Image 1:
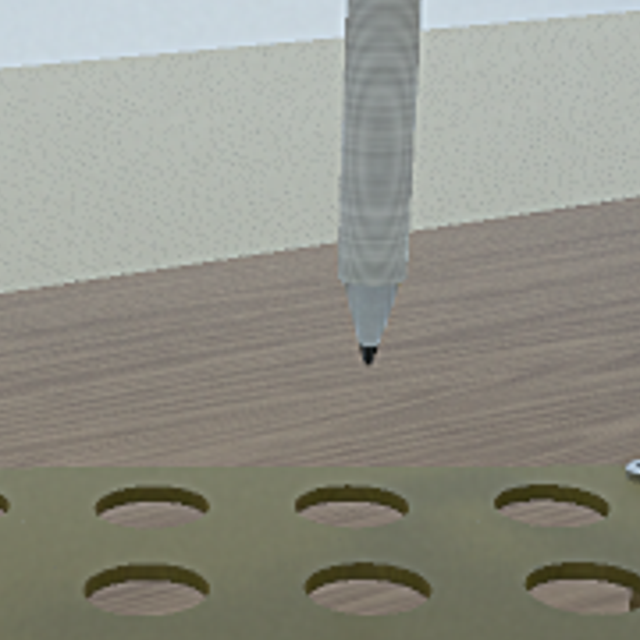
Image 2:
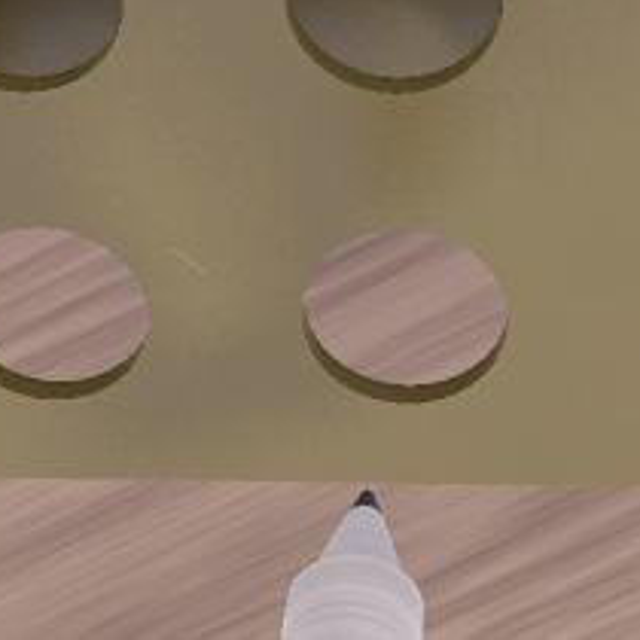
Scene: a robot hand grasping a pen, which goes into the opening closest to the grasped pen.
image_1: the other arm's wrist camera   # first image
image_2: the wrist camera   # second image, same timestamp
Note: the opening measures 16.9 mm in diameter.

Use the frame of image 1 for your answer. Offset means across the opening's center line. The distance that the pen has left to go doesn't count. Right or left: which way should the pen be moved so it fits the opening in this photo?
left
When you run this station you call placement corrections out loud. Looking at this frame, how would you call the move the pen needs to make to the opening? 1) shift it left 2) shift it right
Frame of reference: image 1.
1
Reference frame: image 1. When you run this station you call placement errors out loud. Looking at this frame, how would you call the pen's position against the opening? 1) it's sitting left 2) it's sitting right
2
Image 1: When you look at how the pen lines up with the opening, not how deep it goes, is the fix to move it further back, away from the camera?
No
